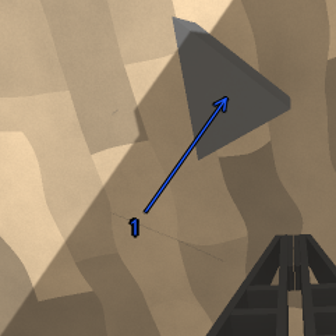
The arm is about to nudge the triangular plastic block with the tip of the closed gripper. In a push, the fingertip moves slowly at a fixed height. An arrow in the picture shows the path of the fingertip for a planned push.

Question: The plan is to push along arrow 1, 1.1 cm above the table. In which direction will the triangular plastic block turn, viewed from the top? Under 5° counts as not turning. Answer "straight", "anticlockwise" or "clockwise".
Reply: anticlockwise
